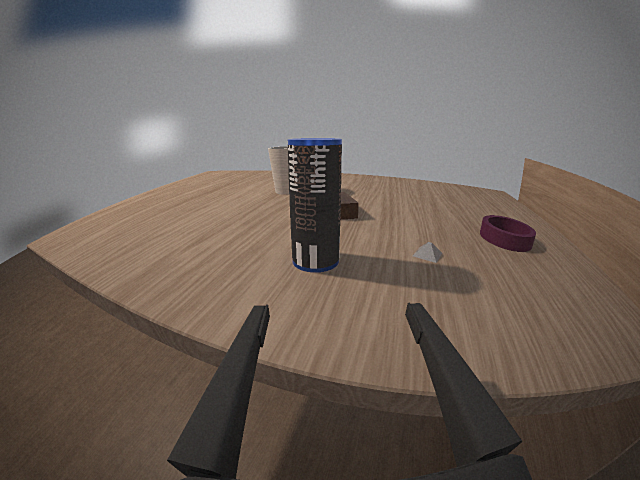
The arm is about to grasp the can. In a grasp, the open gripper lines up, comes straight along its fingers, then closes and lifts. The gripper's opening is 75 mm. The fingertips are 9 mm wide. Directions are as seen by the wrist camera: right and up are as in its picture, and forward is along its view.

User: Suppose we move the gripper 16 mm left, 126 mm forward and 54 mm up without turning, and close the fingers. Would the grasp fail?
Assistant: Yes.

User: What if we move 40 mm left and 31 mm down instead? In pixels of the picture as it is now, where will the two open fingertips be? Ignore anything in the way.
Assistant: (207, 356) and (334, 362)

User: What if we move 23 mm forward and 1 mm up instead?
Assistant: (276, 299) and (395, 298)

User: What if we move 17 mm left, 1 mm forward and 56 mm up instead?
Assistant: (238, 206) and (377, 205)
